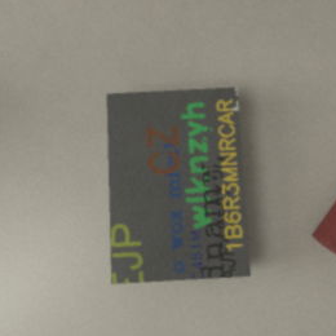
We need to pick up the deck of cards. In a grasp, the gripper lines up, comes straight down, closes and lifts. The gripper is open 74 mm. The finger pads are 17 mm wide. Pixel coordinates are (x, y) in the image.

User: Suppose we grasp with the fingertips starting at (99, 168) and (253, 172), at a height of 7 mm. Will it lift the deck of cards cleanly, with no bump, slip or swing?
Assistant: Yes.
